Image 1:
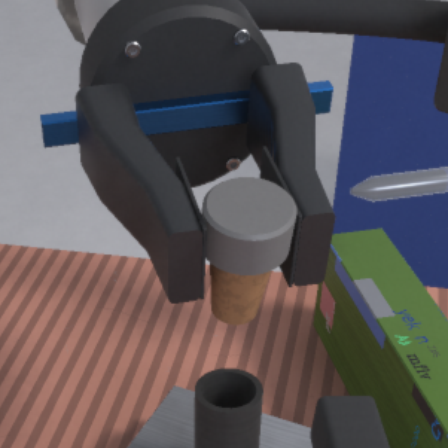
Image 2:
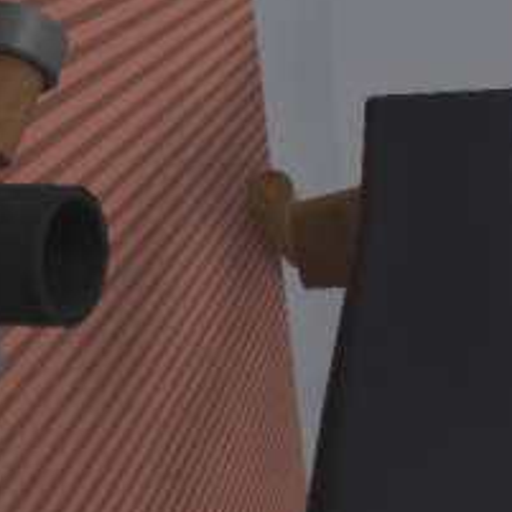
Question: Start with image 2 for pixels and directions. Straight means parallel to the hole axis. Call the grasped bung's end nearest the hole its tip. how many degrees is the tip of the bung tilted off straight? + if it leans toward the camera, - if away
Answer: +6°
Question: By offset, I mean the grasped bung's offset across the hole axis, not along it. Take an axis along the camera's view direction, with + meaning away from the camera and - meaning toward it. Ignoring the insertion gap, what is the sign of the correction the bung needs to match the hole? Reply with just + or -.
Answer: -
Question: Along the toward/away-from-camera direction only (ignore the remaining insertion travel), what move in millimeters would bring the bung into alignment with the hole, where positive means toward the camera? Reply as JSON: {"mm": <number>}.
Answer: {"mm": 2}
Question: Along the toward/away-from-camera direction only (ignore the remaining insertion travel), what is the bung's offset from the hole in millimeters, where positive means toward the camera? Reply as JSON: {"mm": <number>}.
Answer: {"mm": -2}
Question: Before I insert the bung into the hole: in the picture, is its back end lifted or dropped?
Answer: Lifted
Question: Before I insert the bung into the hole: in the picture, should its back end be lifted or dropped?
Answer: Dropped
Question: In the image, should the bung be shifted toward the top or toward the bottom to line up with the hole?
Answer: Toward the bottom
